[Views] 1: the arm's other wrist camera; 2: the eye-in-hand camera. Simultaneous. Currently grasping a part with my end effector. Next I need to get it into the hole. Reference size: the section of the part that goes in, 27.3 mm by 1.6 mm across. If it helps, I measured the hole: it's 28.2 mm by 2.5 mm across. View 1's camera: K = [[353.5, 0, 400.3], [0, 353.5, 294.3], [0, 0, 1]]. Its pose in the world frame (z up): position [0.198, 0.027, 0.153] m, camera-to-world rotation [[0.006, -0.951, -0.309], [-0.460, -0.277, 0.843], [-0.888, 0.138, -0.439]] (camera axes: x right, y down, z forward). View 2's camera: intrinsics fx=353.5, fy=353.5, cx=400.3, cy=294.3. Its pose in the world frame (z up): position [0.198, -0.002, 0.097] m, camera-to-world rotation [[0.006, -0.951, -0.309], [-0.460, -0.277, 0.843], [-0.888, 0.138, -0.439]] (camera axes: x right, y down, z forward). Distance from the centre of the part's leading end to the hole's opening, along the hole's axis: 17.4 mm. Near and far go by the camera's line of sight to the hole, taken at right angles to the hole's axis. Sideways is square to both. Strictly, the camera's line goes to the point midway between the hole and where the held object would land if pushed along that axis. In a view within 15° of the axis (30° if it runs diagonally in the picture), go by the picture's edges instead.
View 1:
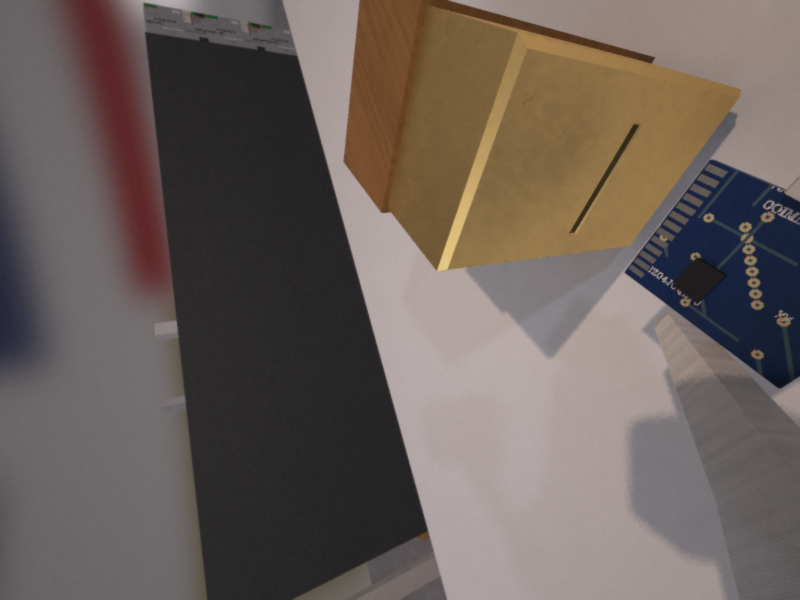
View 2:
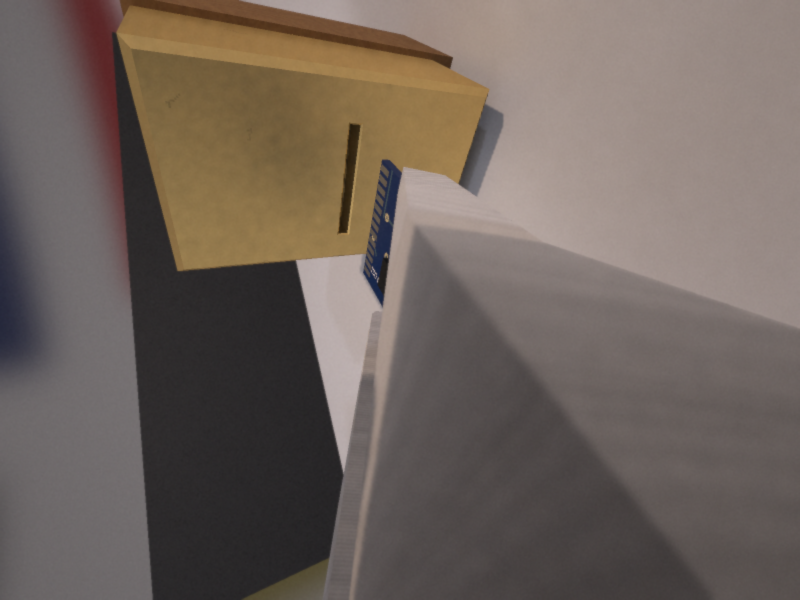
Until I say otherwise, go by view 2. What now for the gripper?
It's lined up and straight, so guide it straight in.
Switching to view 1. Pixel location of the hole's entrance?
(601, 185)
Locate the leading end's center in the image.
(663, 221)
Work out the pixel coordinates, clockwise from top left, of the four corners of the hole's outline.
(634, 124), (641, 125), (575, 233), (569, 234)
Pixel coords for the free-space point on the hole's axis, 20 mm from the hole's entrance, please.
(675, 228)
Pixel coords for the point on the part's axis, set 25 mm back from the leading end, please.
(793, 298)
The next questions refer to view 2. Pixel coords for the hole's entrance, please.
(349, 185)
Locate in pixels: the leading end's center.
(374, 221)
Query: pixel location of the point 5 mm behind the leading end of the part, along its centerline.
(383, 234)
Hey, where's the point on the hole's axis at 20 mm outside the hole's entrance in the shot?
(379, 228)
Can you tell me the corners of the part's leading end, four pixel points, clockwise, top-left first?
(381, 159), (389, 159), (369, 271), (362, 272)
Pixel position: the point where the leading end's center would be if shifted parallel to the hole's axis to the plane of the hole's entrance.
(348, 184)
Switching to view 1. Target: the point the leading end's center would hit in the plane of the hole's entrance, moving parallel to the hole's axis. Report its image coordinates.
(601, 184)
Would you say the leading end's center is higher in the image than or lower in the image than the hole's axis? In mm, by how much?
0 mm
